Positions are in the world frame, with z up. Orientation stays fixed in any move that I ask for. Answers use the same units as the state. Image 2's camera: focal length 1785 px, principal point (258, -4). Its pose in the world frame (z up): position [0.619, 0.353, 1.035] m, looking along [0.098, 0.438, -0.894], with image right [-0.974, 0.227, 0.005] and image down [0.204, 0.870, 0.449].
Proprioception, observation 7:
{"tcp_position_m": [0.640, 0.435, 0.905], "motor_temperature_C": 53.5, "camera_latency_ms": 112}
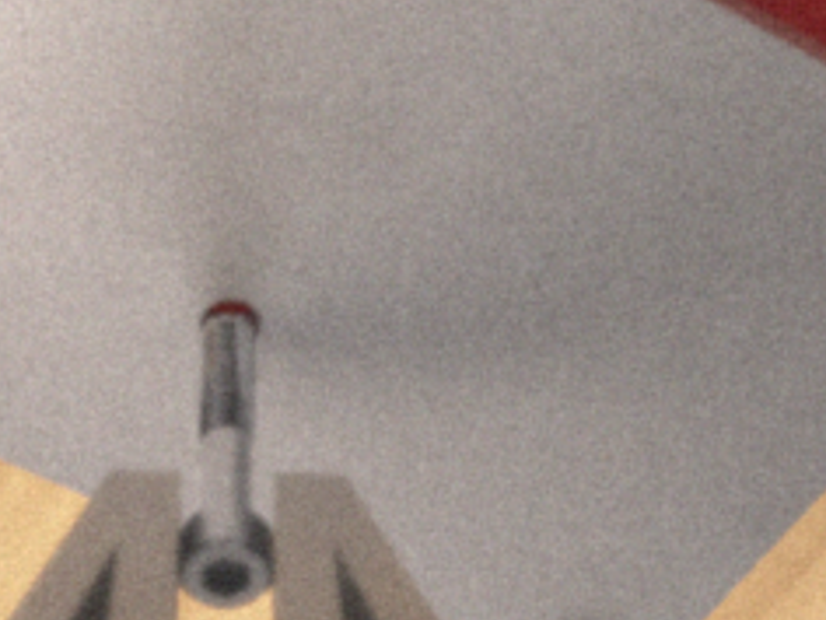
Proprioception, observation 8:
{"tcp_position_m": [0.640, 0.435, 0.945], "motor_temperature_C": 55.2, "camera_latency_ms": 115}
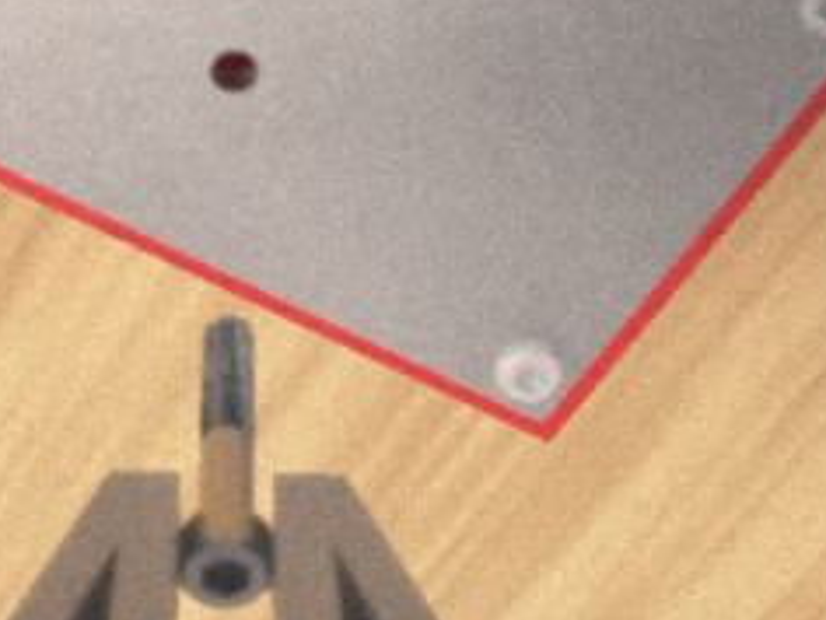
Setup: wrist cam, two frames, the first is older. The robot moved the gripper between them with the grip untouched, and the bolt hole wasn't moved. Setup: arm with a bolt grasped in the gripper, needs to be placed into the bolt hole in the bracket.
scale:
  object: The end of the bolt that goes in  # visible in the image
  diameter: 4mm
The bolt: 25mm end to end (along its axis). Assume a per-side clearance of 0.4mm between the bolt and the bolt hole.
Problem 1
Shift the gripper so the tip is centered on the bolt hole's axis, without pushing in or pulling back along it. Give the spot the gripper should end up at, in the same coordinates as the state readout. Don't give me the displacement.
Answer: [0.640, 0.435, 0.945]
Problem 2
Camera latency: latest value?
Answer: 115 ms
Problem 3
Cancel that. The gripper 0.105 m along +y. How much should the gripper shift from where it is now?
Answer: [0.000, 0.105, 0.000]
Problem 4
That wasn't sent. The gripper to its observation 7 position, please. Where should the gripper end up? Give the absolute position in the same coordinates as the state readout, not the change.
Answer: [0.640, 0.435, 0.905]
